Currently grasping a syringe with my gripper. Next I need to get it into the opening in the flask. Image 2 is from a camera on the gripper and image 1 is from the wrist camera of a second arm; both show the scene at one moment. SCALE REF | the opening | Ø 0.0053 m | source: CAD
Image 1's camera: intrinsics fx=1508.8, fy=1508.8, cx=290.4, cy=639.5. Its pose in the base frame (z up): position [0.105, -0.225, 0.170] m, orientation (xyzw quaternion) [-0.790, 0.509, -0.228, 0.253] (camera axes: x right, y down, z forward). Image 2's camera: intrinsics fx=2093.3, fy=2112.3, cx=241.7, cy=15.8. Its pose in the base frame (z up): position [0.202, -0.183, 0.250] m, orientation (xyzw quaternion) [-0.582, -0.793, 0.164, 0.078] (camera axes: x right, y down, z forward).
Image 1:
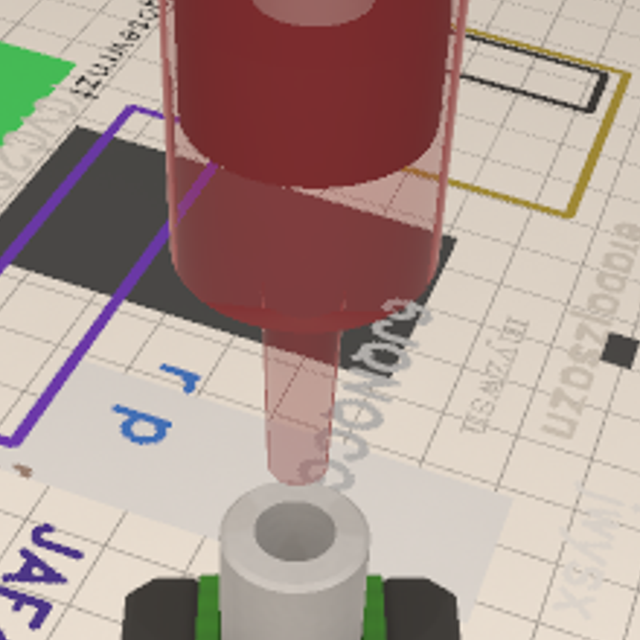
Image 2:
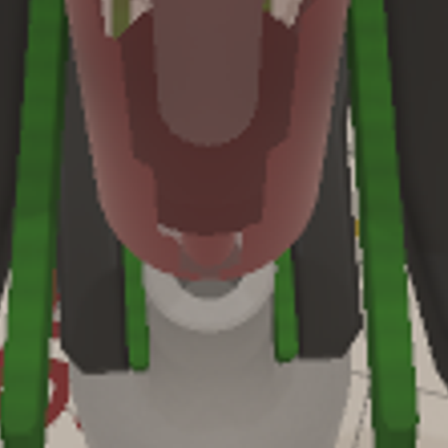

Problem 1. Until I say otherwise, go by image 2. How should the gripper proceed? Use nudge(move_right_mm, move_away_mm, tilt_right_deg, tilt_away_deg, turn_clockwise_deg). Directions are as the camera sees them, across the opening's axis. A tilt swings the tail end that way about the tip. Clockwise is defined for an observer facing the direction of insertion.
nudge(0.0, 0.0, 0, 1, 0)
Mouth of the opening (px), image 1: (295, 531)
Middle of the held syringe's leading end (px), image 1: (297, 464)
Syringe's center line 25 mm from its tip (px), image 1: (309, 96)
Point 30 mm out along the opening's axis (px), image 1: (310, 118)
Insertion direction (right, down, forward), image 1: [-0.02, 0.62, 0.79]
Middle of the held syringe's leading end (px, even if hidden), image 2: (208, 240)
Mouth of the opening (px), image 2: (208, 264)
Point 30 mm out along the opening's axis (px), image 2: (206, 129)
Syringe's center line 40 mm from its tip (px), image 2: (207, 36)
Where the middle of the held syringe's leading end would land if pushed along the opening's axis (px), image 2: (208, 264)
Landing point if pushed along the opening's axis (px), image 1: (295, 531)
